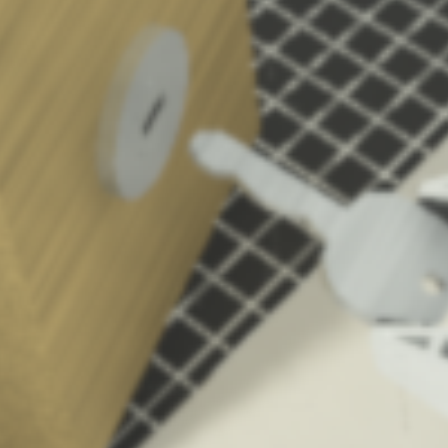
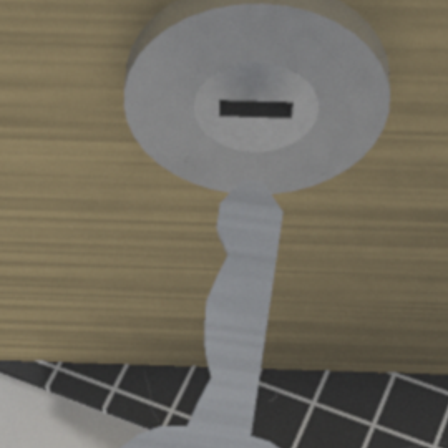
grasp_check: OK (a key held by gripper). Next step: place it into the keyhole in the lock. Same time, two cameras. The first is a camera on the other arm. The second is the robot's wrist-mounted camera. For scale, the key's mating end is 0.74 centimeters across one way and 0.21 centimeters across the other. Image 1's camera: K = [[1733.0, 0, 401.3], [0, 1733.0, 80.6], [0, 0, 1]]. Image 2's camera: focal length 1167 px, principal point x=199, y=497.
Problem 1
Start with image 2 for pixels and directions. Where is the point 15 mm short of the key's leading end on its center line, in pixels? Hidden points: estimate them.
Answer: x=232, y=318

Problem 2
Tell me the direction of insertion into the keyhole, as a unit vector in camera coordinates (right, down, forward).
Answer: [0.04, -0.91, 0.41]

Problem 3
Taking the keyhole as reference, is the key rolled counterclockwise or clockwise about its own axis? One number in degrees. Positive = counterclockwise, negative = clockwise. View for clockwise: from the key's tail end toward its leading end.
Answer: 0.0

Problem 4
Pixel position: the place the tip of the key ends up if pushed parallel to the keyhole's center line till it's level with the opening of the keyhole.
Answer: x=253, y=136

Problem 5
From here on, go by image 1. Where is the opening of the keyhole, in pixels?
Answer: x=153, y=114

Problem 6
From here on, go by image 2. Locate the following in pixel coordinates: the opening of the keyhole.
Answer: x=256, y=109

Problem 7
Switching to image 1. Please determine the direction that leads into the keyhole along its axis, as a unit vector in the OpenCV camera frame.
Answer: [-0.95, -0.24, 0.20]

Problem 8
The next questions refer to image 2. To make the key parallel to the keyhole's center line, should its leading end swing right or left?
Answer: Left

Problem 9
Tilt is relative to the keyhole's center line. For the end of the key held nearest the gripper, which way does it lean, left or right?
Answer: left

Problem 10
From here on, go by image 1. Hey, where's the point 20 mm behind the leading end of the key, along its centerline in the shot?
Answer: x=297, y=205

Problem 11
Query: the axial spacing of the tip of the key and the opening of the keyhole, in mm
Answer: 6.5

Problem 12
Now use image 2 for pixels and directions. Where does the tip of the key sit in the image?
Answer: x=252, y=183

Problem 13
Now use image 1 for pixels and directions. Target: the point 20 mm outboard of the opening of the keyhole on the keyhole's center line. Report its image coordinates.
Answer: x=268, y=144

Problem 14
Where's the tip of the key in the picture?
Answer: x=192, y=141

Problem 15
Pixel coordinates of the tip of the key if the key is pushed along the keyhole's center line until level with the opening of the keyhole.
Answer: x=156, y=131

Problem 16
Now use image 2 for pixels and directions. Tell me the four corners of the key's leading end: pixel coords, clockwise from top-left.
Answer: x=242, y=178, x=262, y=181, x=262, y=188, x=242, y=185

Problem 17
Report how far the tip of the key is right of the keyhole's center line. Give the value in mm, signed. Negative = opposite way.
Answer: -0.2

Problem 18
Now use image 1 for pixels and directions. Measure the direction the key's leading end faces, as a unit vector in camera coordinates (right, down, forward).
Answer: [-0.85, -0.52, -0.01]

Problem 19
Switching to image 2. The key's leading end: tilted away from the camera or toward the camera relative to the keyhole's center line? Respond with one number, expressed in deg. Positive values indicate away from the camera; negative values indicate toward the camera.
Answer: -20.4

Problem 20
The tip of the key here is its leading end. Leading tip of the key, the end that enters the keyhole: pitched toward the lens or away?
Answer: Toward the lens

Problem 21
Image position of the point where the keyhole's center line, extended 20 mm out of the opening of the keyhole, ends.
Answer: x=252, y=262

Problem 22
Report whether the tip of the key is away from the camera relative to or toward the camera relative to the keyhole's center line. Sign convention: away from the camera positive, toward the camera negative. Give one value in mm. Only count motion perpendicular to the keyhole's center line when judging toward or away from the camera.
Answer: 4.3

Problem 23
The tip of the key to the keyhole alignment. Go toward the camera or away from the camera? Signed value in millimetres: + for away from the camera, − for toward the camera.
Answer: -4.3

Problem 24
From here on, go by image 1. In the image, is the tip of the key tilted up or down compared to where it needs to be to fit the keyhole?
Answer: up

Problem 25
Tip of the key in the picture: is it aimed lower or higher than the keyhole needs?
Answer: higher
